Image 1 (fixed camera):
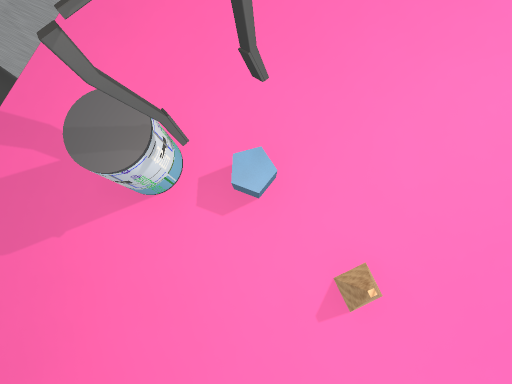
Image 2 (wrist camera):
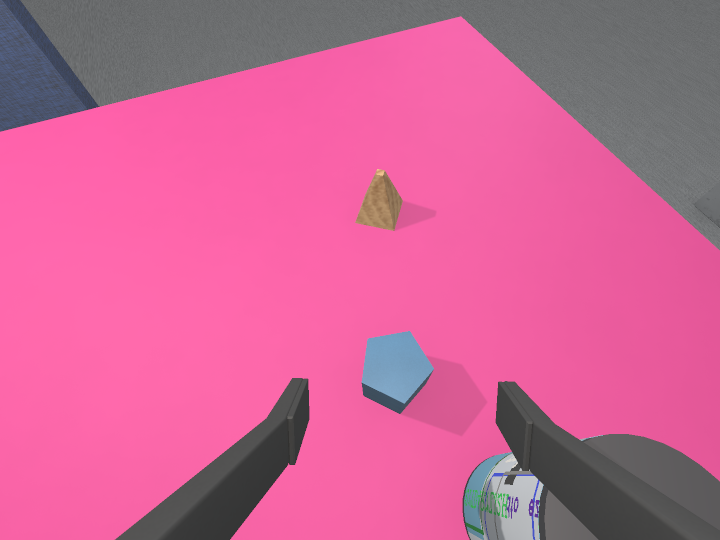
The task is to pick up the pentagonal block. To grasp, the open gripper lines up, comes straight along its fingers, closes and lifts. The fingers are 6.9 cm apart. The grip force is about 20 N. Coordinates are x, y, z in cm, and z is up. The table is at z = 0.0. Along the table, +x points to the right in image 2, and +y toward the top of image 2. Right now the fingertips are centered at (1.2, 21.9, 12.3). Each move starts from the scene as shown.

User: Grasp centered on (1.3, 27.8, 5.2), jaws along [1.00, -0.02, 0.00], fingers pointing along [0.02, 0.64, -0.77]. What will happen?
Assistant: A finger hits the can on the way in.

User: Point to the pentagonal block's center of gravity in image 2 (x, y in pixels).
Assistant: (393, 372)

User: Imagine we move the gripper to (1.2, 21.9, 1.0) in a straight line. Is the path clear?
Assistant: No

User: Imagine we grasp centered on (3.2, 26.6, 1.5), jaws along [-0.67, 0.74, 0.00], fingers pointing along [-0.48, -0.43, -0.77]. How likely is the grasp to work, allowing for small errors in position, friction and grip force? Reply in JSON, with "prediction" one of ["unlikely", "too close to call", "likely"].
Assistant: {"prediction": "too close to call"}

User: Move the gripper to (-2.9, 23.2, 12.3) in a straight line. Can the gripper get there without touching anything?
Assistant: Yes
